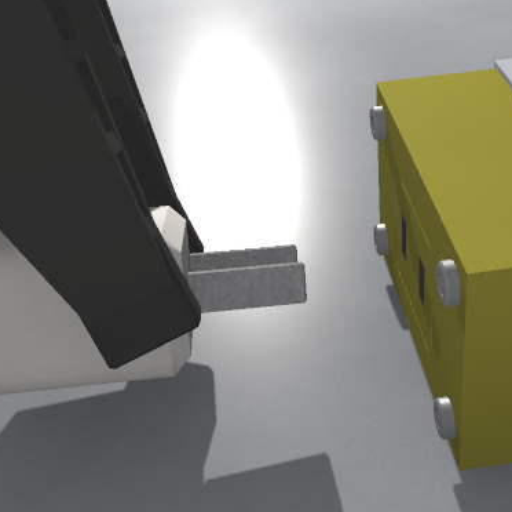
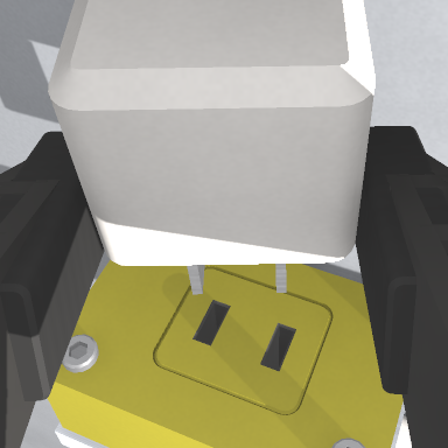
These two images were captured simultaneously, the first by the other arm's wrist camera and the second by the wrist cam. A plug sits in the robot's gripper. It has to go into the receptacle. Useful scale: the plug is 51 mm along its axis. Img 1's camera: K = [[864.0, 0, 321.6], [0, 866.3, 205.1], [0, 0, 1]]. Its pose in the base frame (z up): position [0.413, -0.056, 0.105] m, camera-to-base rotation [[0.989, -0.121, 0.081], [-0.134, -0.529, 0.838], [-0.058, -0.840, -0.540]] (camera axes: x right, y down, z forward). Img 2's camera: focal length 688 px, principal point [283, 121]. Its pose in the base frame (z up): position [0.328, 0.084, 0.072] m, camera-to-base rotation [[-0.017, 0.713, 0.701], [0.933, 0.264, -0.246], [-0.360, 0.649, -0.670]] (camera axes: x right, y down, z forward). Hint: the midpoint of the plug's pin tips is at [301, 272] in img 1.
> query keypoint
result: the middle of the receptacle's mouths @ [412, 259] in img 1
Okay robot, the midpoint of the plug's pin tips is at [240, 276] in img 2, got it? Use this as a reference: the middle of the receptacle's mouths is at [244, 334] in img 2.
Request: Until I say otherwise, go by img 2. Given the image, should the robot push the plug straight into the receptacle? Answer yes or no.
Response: No. Tilt the plug's rear end 2° away from the viewer, pivoting on its leading end. Turn it 22° clockwise, as seen from its rear end. Then push it straight in.
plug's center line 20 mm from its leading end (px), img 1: [178, 283]
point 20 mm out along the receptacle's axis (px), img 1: [293, 275]
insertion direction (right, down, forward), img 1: [0.99, -0.13, 0.09]
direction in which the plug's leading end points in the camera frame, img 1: [0.99, -0.08, 0.11]
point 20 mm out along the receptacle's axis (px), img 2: [240, 269]
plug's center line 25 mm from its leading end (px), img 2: [230, 175]
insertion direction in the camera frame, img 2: [-0.01, 0.72, 0.70]
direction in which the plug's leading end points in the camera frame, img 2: [0.01, 0.68, 0.73]
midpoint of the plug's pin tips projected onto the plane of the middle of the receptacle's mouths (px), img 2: [243, 336]
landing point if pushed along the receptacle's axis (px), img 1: [412, 257]

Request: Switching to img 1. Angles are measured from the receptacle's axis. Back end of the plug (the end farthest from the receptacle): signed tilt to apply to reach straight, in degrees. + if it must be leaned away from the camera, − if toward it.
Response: 2°

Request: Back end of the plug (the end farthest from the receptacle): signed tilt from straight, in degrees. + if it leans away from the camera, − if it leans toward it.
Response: -2°
